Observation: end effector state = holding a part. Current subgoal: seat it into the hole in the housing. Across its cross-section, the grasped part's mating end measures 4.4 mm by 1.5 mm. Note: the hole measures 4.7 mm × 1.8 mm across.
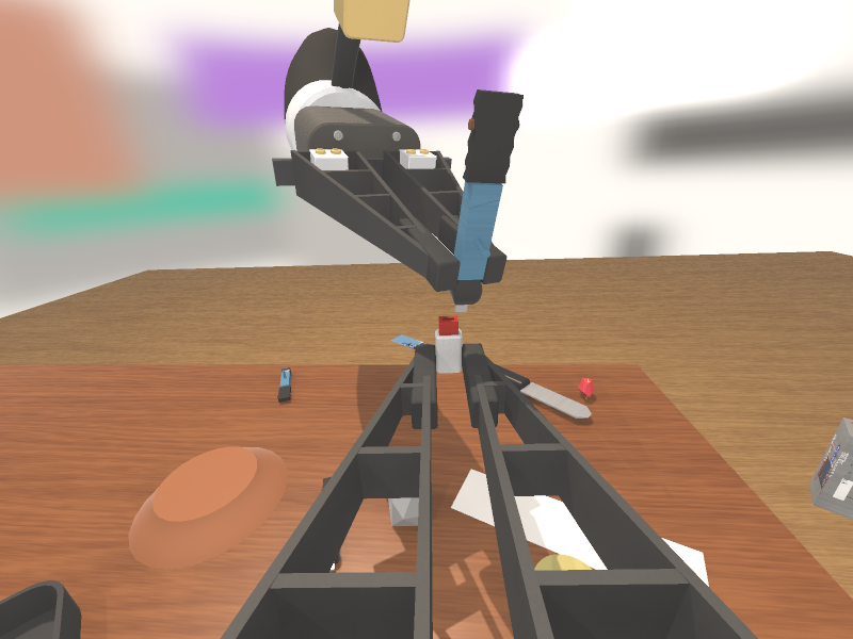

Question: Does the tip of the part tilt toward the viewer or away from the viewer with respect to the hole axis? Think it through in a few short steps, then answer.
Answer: If it were straight, the part would be seen about 63° from end-on
It's seen about 55° from end-on
Its tail end leans 63 - 55 = 8° toward the viewer, so its tip points away from the viewer
Final answer: away
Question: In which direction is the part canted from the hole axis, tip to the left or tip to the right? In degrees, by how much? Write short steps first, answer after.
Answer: Tip at (460, 310)
50 mm back along its center line: (485, 172)
If it were straight, that would be at (462, 167)
The difference has a component of 22.0 px to the right
At about 3.36 px/mm, that's 22.0 / 3.36 = 6.5 mm
Its tail end leans asin(6.5 / 50) = 7° that way, so its tip points to the left
Final answer: left, 7 degrees
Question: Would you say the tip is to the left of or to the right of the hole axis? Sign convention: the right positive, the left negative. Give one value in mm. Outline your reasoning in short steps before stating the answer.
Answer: Tip at (460, 310), hole at (448, 318)
Gap along the axis ≈ 5.0 mm
Pushed straight in, it lands at (460, 322)
Its miss has a component of 11.8 px to the right
Scale that way ≈ 2.59 px/mm
Offset = 11.8 / 2.59 = 4.6 mm
Final answer: 4.6
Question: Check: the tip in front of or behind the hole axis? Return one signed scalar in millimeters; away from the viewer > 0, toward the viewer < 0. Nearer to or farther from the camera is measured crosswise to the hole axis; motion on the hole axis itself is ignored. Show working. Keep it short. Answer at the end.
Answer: Tip at (460, 310), hole at (448, 318)
Gap along the axis ≈ 5.0 mm
Pushed straight in, it lands at (460, 322)
Its miss has a component of 3.4 px toward the viewer
Scale that way ≈ 1.23 px/mm
Offset = 3.4 / 1.23 = 2.8 mm
Final answer: -2.8
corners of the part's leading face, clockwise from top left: (454, 309), (465, 309), (466, 311), (455, 312)
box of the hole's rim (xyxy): [442, 317, 454, 320]
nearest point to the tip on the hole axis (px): (448, 307)
